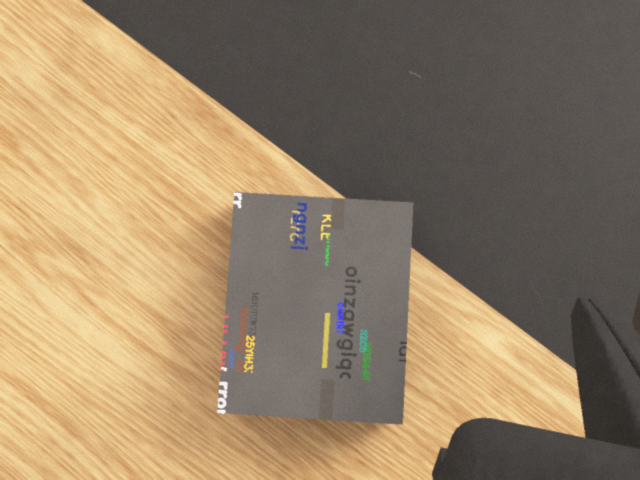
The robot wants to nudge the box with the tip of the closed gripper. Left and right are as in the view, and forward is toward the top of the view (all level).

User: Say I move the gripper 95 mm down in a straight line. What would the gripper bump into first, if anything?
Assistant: The table
